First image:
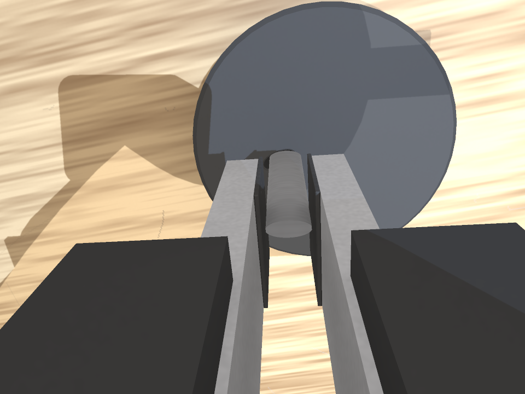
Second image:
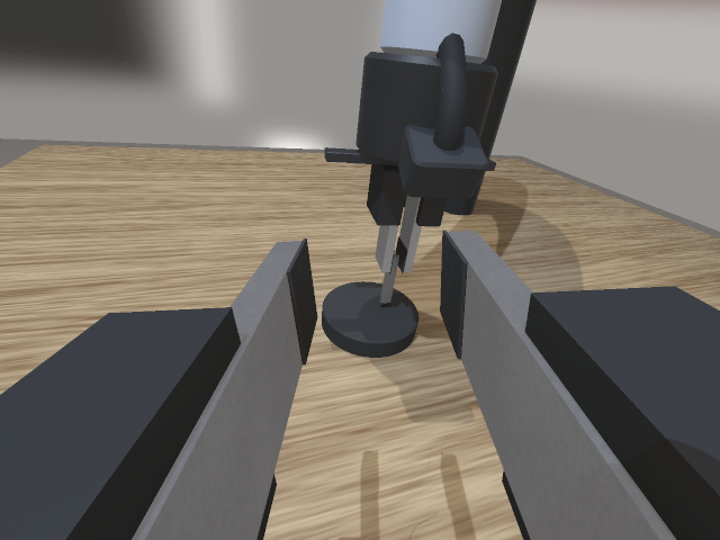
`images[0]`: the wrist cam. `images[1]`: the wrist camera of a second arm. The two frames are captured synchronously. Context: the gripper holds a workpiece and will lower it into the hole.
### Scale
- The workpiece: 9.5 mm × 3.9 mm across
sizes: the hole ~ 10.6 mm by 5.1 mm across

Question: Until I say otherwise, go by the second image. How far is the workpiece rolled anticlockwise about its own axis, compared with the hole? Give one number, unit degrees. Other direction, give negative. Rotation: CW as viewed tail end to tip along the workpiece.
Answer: -22
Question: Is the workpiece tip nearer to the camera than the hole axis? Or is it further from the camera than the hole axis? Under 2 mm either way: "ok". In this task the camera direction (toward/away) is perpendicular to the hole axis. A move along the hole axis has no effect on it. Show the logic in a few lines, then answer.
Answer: The second image: tip at (385, 301), hole at (385, 304)
The first image: tip at (285, 157), hole at (279, 160)
Let g be the gap along the axis, d the offset away from the second image's camera, and s the offset to the right in the second image
s ≈ -0.9 mm
In the second image it looks 2.7 mm out along the axis: 0.8 g + 0.6 d = 2.7
In the first image it looks -0.9 mm out along the axis: 0.33 g + 0.9 d - 0.29 s = -0.9
Solving: g = 6.0 mm, d = -3.5 mm
Answer: Nearer
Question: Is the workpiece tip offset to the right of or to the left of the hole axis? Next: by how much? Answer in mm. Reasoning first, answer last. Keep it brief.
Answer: Tip at (385, 301), hole at (385, 304)
Gap along the axis ≈ 5.9 mm
Pushed straight in, it lands at (384, 306)
Its miss has a component of 1.1 px to the left
Scale that way ≈ 1.17 px/mm
Offset = 1.1 / 1.17 = 0.9 mm
Answer: Left, 0.9 mm
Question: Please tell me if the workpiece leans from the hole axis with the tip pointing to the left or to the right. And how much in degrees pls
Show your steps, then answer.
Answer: Tip at (385, 301)
20 mm back along its center line: (388, 282)
If it were straight, that would be at (388, 282)
The difference has a component of 0.0 px to the left
At about 1.23 px/mm, that's 0.0 / 1.23 = 0.0 mm
Its tail end leans asin(0.0 / 20) = 0° that way
Answer: 0°
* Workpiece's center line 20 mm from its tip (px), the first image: (286, 182)
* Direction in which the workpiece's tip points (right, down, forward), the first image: [0.04, -0.41, 0.91]
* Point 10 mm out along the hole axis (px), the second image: (387, 295)
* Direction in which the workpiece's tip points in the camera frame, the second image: [-0.10, 0.85, 0.52]
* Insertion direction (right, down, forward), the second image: [-0.10, 0.85, 0.52]
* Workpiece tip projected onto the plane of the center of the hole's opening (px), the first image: (284, 151)
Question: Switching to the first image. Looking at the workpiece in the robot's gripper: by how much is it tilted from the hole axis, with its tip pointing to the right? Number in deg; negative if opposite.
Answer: 0
